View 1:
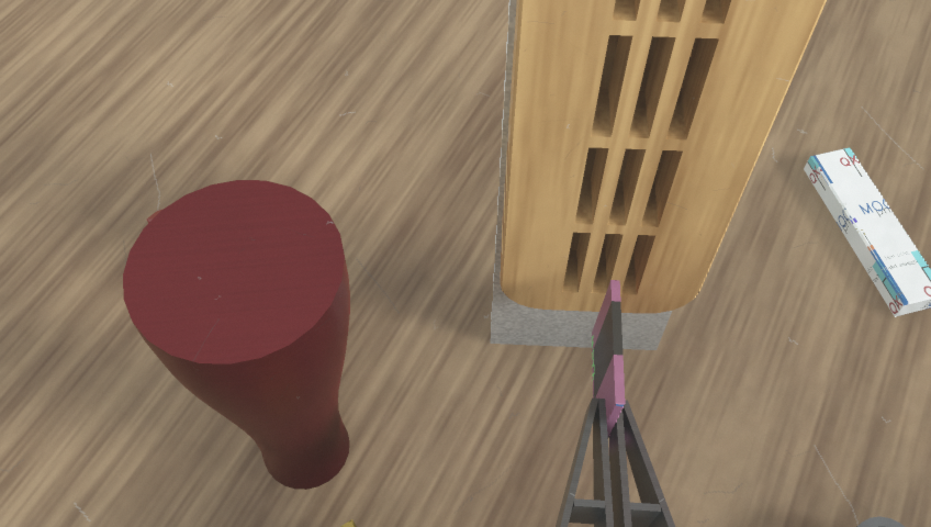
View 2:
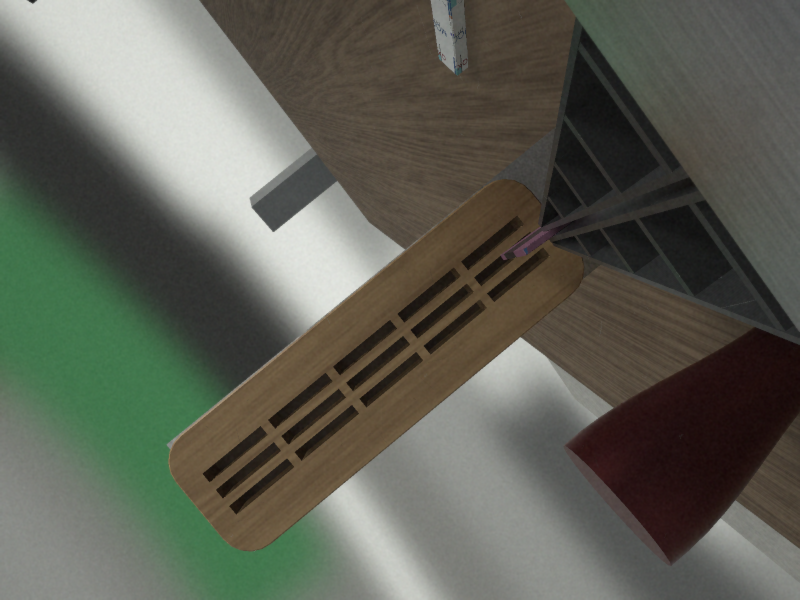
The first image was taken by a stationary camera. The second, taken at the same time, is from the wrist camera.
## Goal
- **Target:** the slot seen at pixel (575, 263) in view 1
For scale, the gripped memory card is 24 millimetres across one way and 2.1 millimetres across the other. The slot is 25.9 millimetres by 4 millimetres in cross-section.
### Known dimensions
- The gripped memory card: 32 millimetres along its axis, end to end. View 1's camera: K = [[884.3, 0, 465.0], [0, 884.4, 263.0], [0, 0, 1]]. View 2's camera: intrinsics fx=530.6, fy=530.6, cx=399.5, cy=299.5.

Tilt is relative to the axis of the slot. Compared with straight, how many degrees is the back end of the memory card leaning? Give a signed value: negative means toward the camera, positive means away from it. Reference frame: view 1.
-3°

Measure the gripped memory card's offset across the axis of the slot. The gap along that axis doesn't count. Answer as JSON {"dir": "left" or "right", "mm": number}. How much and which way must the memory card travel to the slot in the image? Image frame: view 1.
{"dir": "left", "mm": 6.6}

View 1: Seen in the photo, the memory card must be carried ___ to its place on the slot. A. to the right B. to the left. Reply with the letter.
B

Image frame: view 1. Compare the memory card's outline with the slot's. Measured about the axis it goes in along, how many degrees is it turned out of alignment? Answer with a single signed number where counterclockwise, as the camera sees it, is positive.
-4 degrees

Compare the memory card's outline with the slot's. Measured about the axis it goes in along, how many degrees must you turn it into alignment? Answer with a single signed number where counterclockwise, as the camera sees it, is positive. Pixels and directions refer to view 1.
+4 degrees

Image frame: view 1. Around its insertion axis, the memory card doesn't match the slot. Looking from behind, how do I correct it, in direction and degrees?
Counter-clockwise by 4°

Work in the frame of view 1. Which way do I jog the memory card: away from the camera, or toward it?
toward
